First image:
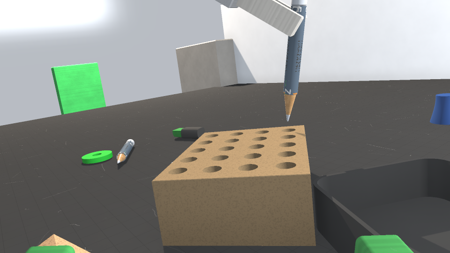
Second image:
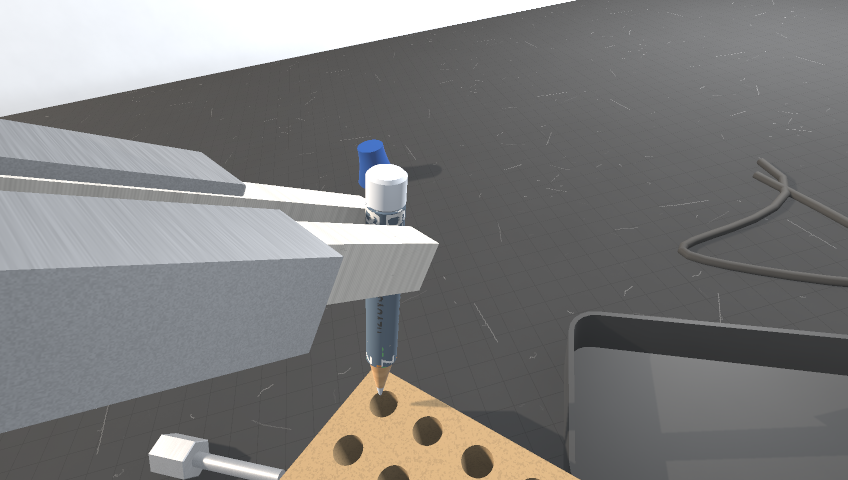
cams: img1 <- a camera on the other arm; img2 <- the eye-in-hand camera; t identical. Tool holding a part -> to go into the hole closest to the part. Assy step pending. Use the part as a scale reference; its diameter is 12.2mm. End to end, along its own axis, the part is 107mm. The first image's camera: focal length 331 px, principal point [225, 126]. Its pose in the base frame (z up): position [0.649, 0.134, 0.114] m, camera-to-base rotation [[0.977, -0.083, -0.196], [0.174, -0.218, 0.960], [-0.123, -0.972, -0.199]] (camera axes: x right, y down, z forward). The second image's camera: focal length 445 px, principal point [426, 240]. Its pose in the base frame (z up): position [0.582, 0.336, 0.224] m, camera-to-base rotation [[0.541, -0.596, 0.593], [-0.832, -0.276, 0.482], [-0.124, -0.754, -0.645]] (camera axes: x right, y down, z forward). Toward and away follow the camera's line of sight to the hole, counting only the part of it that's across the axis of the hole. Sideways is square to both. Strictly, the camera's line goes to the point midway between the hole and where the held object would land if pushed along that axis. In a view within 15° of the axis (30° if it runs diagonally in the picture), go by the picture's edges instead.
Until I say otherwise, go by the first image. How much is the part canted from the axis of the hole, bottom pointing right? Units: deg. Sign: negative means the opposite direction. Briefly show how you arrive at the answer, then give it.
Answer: Bottom at [287, 121]
50 mm back along its center line: [293, 64]
If it were straight, that would be at [282, 64]
The difference has a component of 10.3 px right
At about 1.21 px/mm, that's 10.3 / 1.21 = 8.5 mm
Its top leans asin(8.5 / 50) = 10° that way, so its bottom points left
Answer: -10
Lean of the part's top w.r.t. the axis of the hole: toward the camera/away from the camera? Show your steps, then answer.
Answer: If it were straight, the part would be seen about 78° from end-on
It's seen about 71° from end-on
Its top leans 78 - 71 = 7° toward the camera, so its bottom points away from the camera
Answer: toward
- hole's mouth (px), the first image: [288, 130]
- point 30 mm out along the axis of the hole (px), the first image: [285, 96]
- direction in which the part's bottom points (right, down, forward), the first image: [-0.03, 0.94, 0.35]
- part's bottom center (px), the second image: [380, 394]
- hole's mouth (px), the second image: [383, 403]
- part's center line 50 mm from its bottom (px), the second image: [382, 311]
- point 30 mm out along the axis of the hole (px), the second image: [369, 364]
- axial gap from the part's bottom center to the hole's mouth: 8.3 mm
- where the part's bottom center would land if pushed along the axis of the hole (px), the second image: [383, 404]
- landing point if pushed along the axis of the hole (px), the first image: [288, 130]
